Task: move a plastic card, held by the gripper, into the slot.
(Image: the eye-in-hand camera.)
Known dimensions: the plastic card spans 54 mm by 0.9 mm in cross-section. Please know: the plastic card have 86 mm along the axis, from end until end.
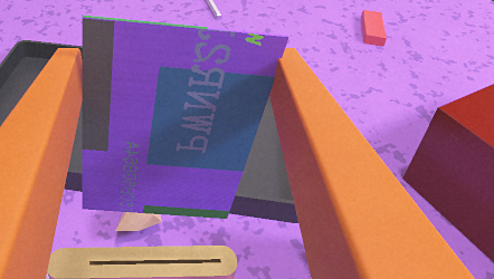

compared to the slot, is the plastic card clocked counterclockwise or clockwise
clockwise

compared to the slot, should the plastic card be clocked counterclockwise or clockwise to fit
counterclockwise

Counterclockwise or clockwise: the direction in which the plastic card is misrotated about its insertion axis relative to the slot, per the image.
clockwise

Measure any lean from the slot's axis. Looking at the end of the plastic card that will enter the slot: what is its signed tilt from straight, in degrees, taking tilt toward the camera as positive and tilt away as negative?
-2°

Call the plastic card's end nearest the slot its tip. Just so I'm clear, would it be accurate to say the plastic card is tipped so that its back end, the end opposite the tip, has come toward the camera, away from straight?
Yes

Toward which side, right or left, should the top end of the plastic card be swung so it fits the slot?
left

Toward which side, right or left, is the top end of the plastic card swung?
right

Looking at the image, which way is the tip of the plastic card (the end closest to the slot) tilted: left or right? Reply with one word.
left
